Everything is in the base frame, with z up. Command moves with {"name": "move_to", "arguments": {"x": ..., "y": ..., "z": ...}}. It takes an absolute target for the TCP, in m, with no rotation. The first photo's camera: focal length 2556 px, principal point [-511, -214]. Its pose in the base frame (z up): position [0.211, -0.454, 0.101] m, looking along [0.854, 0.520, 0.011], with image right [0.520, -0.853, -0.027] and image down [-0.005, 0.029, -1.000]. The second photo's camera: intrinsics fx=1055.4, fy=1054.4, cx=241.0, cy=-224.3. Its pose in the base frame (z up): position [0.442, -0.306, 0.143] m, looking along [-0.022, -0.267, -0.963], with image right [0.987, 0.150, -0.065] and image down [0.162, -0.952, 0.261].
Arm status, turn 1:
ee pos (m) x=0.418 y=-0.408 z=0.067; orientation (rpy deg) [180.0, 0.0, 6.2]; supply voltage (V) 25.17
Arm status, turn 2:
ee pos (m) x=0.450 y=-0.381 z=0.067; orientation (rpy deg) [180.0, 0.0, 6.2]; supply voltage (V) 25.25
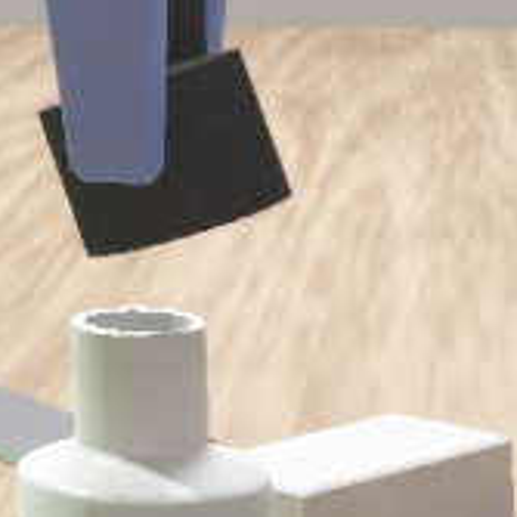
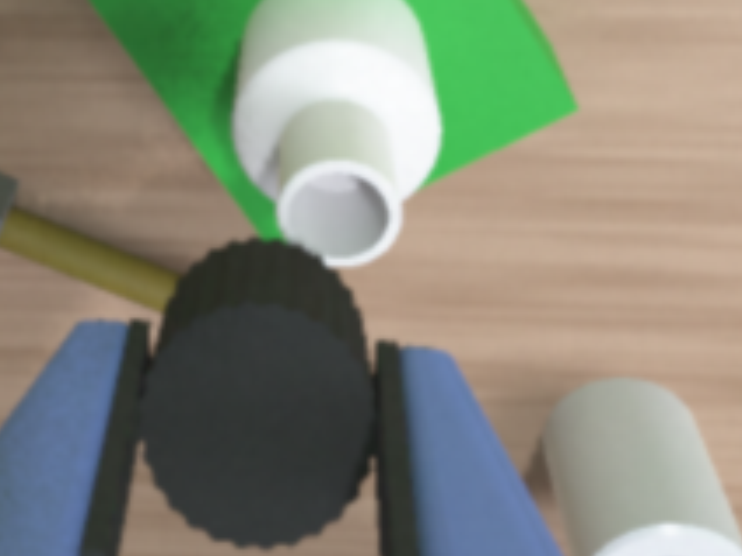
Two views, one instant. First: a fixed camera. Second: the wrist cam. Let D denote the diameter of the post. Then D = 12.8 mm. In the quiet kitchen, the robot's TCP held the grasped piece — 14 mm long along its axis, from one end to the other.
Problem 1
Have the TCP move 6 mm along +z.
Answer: {"name": "move_to", "arguments": {"x": 0.450, "y": -0.381, "z": 0.073}}

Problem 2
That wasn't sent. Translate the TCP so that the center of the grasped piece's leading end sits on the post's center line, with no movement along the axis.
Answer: {"name": "move_to", "arguments": {"x": 0.456, "y": -0.374, "z": 0.067}}
